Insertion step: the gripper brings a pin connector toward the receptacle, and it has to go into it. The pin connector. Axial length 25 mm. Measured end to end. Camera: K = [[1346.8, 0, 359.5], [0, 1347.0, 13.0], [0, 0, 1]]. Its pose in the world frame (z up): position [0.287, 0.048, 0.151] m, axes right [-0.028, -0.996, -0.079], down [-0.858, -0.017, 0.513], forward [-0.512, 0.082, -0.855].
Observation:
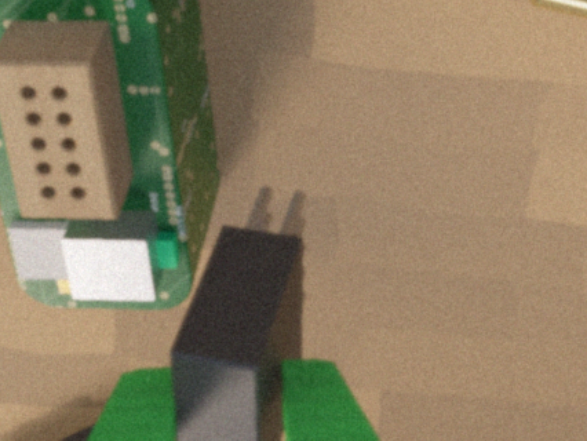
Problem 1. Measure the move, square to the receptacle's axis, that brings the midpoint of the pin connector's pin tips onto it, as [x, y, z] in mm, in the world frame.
[3.2, 27.7, 0.0]

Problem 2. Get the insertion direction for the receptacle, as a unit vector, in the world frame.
[0.00, 0.00, -1.00]

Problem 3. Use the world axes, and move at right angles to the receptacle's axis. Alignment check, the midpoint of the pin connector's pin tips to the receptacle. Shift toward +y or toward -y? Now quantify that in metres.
0.0277 m +y

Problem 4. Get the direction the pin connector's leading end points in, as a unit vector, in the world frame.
[0.04, -0.12, -0.99]

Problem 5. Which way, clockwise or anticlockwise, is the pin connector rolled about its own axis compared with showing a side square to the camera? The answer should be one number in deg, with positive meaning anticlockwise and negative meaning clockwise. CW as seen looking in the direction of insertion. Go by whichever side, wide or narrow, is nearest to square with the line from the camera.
14.7

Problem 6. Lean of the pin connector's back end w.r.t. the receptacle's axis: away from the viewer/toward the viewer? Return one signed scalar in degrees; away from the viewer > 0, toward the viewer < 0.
4.3

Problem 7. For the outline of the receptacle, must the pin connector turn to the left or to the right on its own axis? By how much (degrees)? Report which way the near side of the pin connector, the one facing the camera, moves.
4.1° left

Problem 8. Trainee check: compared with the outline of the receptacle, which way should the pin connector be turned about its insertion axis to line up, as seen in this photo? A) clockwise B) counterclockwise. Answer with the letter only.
B

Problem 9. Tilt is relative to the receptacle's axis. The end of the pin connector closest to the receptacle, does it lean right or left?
It leans right.
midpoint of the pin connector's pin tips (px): x=283, y=243
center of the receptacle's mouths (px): x=53, y=144
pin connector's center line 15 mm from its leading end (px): x=246, y=349
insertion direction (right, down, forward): [0.08, -0.51, 0.85]
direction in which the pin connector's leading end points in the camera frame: [0.20, -0.54, 0.82]
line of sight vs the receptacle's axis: 40.2°
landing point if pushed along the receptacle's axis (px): x=297, y=173
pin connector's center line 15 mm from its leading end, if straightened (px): x=263, y=346
